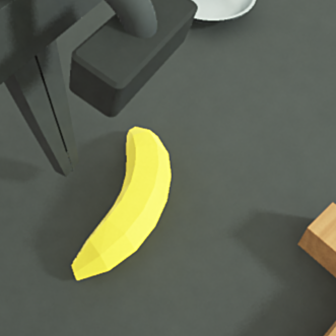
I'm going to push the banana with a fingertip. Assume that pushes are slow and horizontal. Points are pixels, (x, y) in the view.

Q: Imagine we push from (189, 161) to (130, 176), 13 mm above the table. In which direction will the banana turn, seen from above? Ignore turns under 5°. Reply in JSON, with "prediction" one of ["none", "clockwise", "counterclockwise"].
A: {"prediction": "counterclockwise"}
